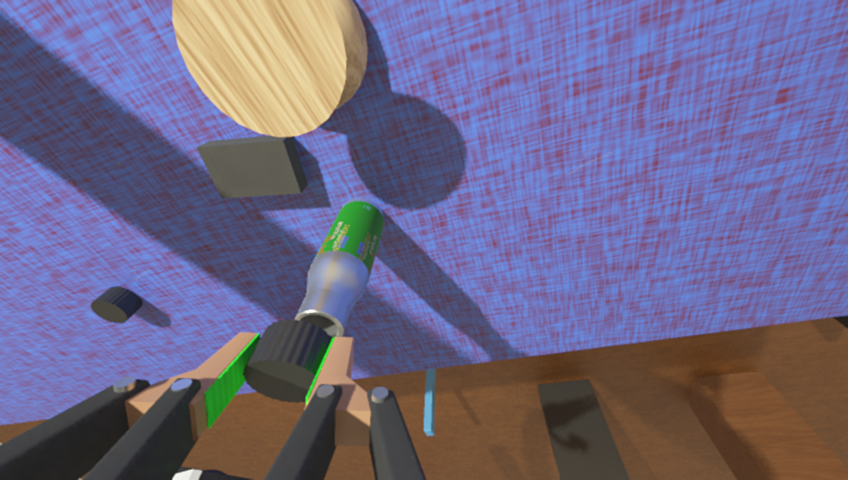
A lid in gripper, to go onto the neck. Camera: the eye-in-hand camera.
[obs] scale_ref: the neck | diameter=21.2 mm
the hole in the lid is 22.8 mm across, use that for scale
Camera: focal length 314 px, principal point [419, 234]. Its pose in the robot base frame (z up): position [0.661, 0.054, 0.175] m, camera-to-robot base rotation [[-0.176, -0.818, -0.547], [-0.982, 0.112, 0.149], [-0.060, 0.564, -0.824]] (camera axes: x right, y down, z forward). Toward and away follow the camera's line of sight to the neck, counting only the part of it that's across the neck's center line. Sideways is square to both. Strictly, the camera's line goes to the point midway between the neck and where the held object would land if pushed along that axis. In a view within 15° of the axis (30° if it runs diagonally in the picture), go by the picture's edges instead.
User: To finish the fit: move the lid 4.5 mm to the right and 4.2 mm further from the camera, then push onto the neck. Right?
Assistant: Yes. It's already straight, so go ahead.
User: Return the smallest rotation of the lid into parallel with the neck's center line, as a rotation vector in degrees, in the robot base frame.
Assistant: [0, 1, 0]
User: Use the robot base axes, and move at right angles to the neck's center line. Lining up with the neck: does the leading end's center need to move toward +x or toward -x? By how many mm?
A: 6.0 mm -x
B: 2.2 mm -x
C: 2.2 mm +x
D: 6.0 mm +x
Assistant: A
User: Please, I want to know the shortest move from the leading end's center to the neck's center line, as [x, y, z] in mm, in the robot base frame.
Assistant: [-6.0, -1.3, 0.0]
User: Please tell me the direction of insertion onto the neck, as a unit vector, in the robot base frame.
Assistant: [0.00, 0.00, -1.00]
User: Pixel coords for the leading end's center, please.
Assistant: [300, 342]
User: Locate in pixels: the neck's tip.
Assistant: [318, 328]
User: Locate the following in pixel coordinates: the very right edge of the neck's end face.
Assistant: [341, 335]
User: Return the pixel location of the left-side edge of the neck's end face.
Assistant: [295, 320]
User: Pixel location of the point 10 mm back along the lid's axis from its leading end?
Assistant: [290, 366]
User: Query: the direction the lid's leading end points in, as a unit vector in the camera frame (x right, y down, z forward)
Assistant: [0.05, -0.58, 0.81]
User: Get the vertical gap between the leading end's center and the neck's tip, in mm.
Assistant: 11.4
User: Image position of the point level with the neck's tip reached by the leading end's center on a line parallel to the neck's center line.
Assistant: [310, 319]
